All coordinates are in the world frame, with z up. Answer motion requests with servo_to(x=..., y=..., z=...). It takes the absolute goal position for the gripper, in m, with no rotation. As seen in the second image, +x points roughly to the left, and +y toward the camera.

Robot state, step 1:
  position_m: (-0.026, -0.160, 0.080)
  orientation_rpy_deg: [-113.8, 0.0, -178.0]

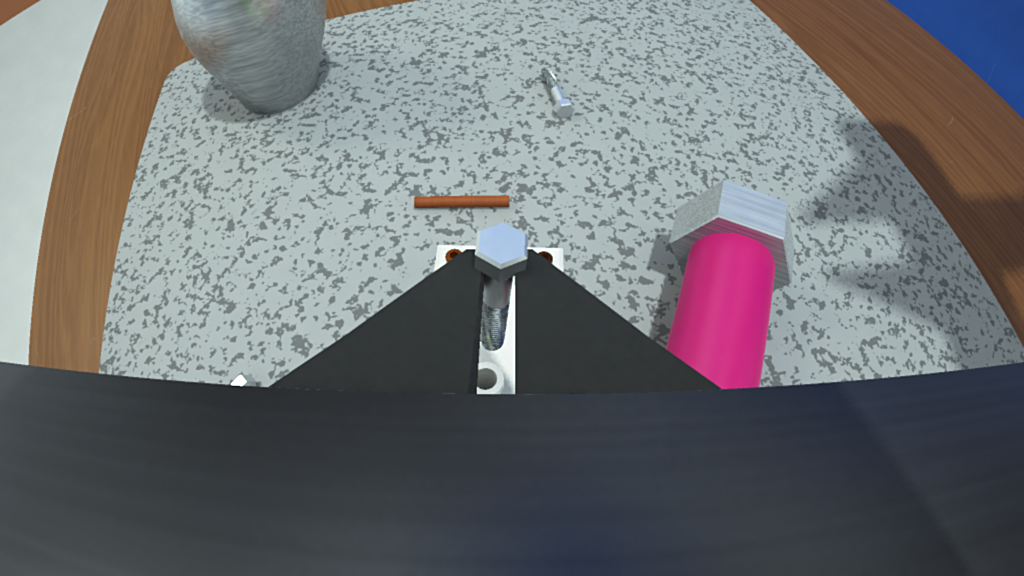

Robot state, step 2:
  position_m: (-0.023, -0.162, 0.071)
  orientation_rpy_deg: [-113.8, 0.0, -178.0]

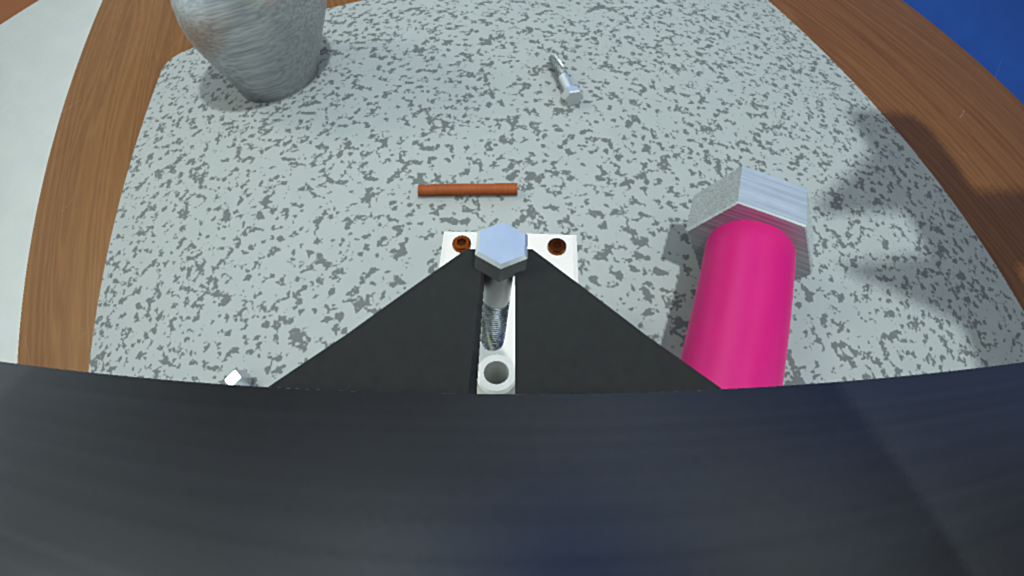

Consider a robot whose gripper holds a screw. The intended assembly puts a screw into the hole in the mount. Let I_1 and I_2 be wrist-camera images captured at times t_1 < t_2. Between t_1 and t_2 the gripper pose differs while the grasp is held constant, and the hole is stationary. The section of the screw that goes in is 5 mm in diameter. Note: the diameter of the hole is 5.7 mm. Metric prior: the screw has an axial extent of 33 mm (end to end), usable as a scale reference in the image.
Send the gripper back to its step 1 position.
servo_to(x=-0.026, y=-0.160, z=0.080)
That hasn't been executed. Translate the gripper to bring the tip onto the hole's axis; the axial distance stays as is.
servo_to(x=-0.023, y=-0.161, z=0.071)
